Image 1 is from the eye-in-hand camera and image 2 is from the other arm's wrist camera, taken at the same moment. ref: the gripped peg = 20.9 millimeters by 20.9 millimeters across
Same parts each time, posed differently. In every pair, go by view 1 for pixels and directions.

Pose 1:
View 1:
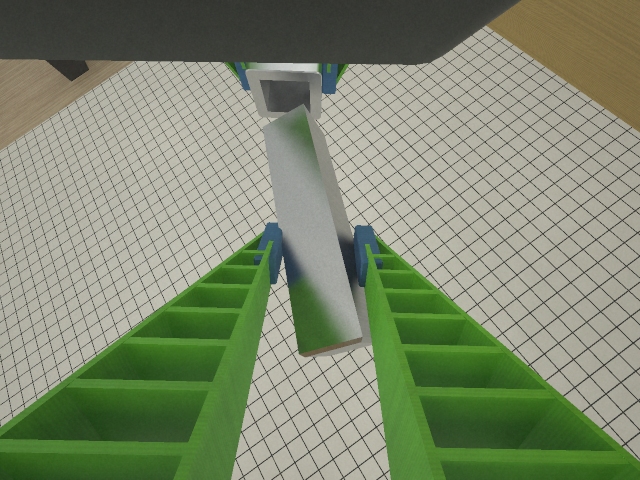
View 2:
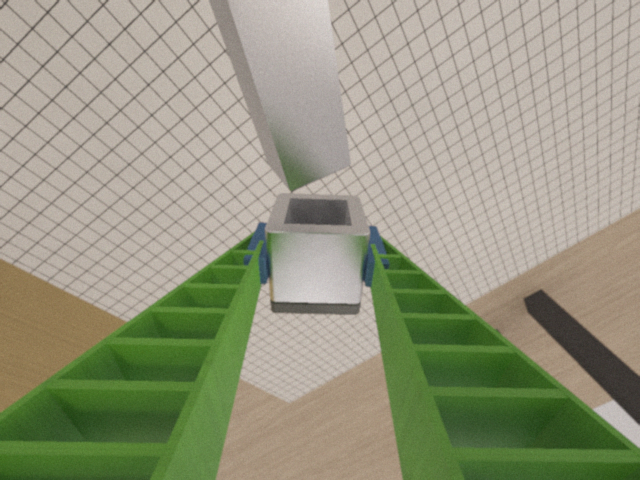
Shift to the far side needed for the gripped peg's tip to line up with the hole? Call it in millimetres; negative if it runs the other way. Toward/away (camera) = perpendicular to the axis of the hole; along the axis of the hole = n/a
-3
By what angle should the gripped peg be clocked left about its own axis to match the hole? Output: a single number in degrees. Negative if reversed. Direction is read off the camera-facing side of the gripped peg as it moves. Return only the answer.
-26
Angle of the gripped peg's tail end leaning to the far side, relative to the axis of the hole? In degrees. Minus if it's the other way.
-16
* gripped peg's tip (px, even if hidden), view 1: x=294, y=129
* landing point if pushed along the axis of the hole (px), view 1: x=295, y=102
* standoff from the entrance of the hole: 14 mm

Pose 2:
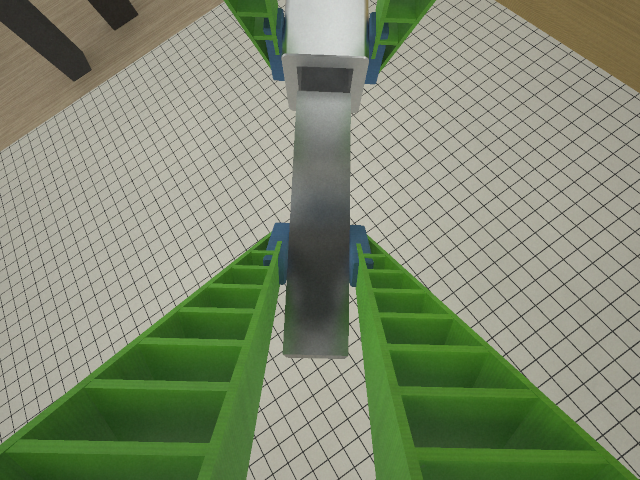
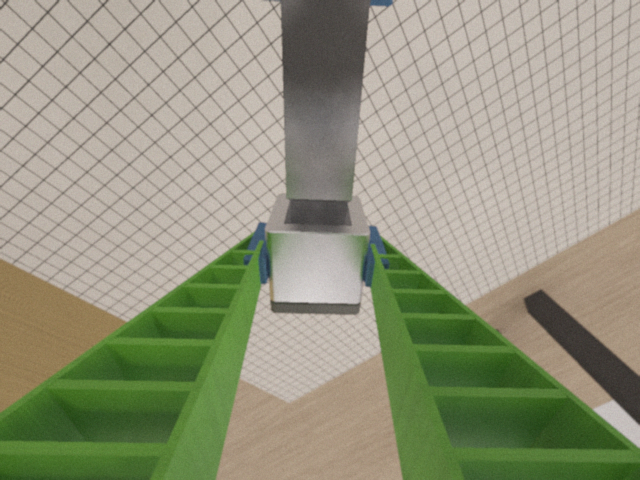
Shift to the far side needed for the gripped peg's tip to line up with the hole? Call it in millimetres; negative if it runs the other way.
-5
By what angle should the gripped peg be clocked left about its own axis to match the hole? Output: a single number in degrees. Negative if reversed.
0
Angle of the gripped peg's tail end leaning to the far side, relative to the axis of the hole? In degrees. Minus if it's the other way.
0
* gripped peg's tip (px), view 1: x=323, y=106
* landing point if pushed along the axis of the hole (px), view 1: x=323, y=96
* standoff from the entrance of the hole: 5 mm

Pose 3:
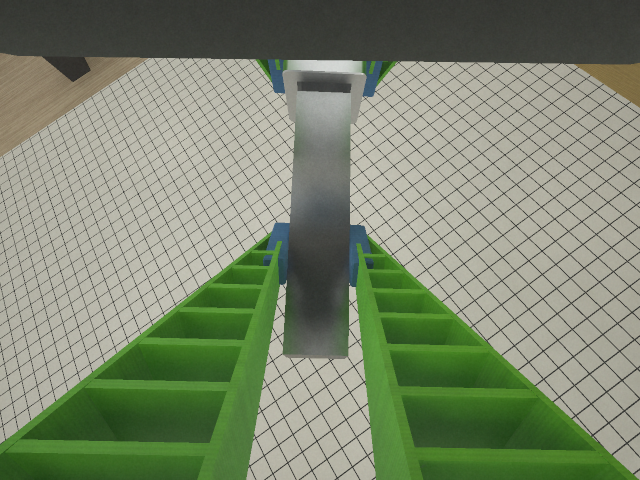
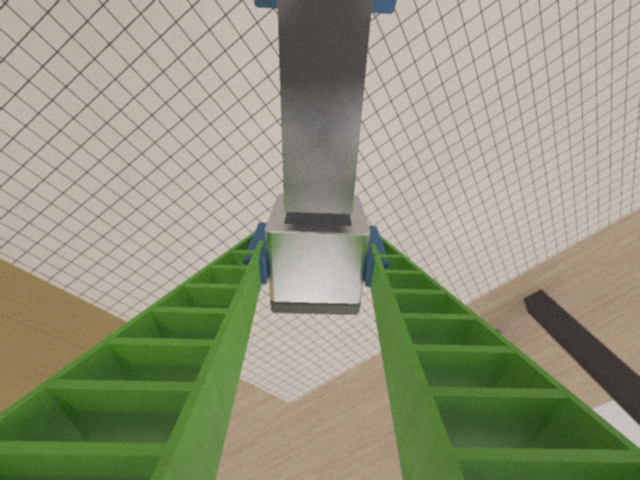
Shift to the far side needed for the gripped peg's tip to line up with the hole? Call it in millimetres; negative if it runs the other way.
0
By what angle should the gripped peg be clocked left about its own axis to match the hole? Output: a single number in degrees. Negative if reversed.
0
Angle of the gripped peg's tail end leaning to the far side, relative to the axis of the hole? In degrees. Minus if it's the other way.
0
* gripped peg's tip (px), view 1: x=323, y=106
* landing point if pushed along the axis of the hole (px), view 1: x=323, y=101
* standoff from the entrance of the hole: 3 mm

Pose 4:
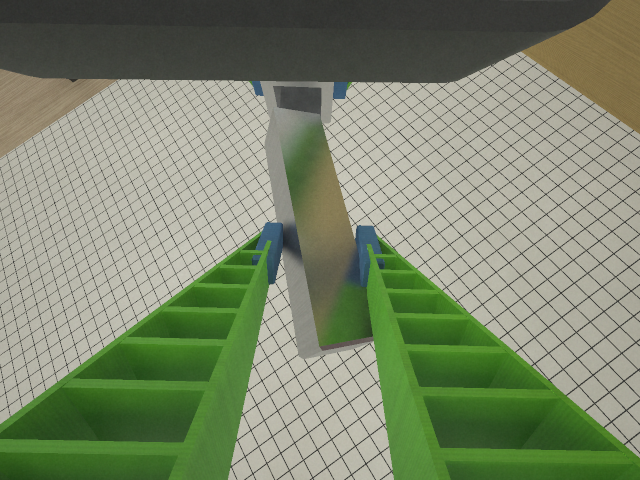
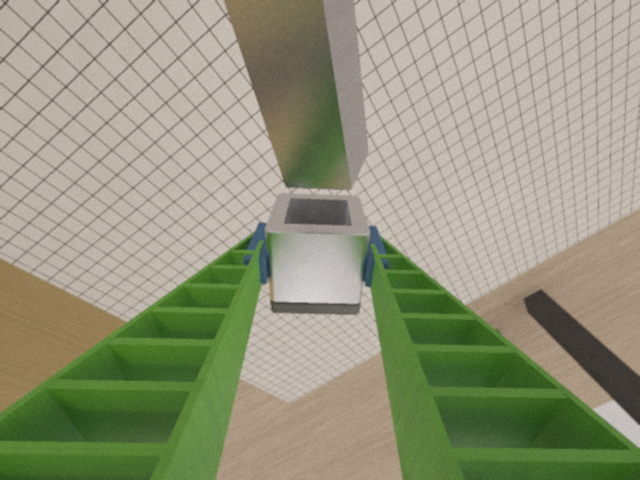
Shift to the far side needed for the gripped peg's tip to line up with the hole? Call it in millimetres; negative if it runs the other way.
1
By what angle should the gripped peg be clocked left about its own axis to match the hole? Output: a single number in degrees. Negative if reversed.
21
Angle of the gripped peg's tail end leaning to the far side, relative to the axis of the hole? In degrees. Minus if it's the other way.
-14
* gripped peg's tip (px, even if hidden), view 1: x=290, y=127
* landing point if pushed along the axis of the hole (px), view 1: x=292, y=101
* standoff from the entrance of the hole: 14 mm
